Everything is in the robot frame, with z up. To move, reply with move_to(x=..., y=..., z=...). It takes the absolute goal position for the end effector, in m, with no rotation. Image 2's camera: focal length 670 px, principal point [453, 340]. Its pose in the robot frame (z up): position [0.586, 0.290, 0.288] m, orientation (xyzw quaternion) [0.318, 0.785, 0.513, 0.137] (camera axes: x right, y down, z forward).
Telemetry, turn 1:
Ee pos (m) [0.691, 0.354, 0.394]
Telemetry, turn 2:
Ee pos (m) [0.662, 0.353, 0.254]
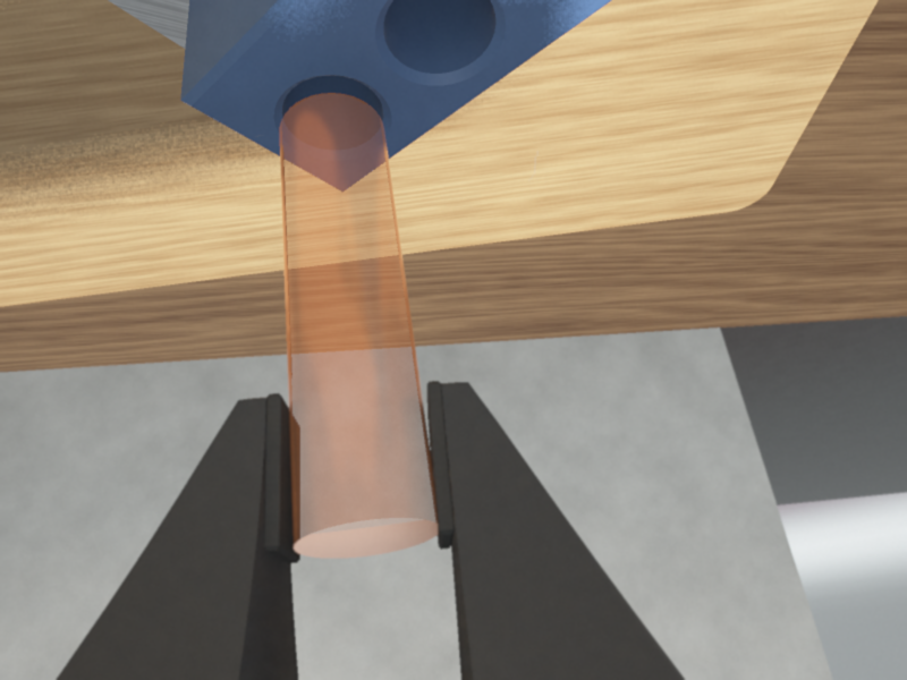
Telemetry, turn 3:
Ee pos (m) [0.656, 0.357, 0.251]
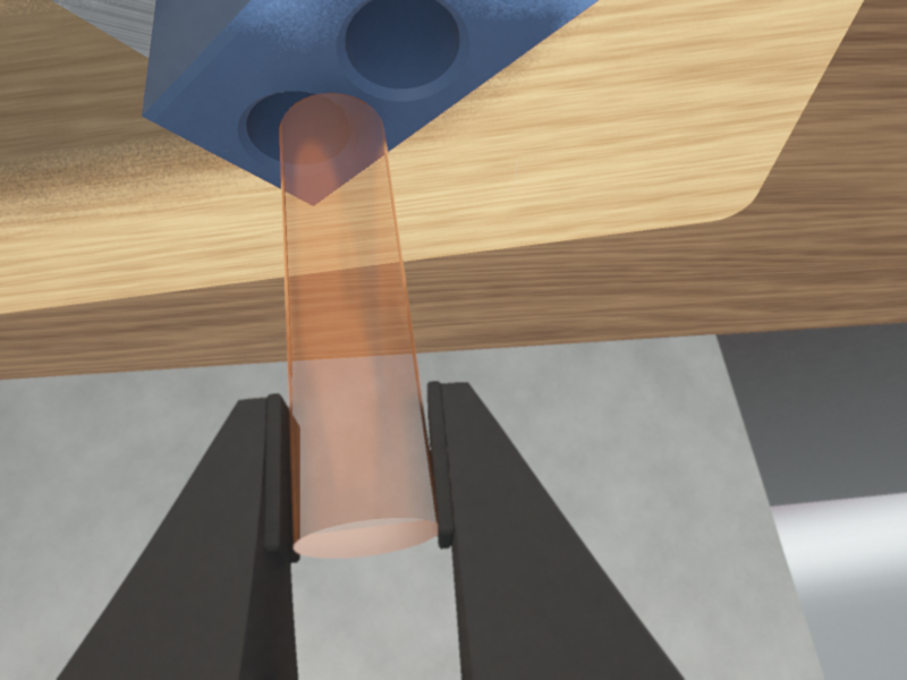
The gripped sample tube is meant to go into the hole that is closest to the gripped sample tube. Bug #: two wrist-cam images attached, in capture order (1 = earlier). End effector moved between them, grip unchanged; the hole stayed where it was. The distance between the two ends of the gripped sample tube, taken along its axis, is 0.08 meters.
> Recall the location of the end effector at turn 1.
[0.691, 0.354, 0.394]
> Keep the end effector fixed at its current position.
move_to(x=0.656, y=0.357, z=0.251)
